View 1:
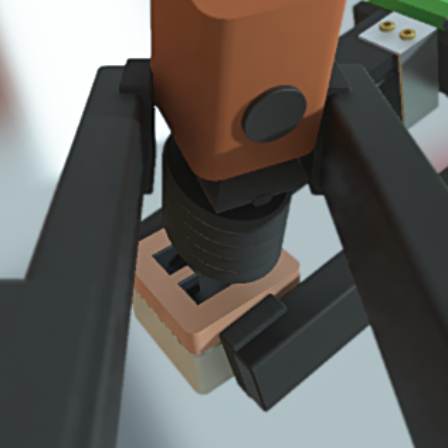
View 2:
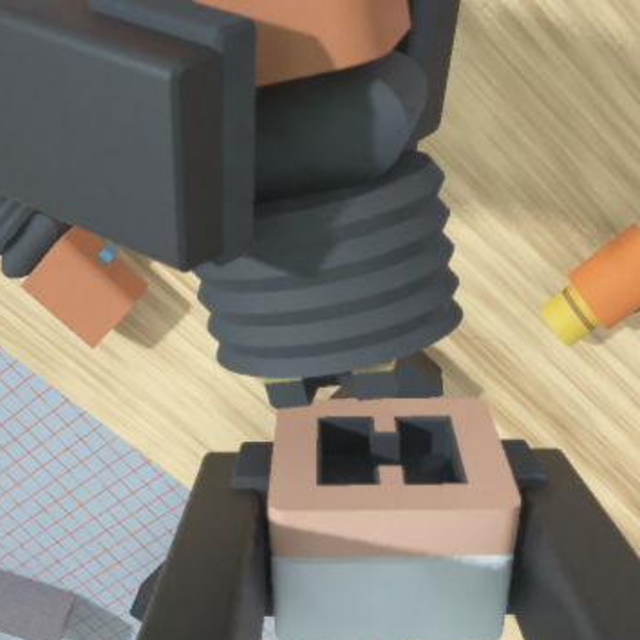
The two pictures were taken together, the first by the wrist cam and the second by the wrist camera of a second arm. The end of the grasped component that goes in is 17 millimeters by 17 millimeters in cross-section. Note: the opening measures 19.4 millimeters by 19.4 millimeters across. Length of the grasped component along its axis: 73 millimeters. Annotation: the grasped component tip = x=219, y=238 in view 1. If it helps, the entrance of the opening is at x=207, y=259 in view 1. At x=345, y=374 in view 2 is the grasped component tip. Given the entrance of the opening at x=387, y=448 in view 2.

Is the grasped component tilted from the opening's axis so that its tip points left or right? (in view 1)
left
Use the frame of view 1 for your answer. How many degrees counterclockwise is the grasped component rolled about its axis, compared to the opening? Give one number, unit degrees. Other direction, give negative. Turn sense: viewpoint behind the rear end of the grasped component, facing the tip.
-12
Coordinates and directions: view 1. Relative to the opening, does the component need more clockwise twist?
No.
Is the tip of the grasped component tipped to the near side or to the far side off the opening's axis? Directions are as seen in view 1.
far side
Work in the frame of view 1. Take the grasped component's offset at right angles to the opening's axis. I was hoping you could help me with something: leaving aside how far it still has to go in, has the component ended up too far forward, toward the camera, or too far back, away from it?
forward
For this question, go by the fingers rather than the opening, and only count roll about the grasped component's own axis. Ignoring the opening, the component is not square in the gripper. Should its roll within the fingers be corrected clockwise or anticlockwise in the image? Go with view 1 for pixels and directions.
Clockwise
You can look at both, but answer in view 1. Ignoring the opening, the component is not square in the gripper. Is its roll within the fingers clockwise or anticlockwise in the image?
Anticlockwise
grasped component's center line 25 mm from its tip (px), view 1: x=225, y=164
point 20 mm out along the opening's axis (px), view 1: x=199, y=198
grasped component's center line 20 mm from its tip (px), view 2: x=313, y=230
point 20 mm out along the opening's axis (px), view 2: x=392, y=315
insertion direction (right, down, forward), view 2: [0.01, 0.83, 0.56]
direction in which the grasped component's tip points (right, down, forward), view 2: [0.22, 0.80, 0.57]
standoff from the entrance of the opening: 11.7 mm
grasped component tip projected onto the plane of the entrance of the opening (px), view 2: x=345, y=449
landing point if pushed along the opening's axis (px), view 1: x=223, y=273
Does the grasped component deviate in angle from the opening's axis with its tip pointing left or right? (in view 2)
right
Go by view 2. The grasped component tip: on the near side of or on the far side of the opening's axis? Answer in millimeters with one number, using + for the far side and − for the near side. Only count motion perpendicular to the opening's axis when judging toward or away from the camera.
-0.5
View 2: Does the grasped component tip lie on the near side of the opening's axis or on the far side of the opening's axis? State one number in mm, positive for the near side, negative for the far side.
0.5
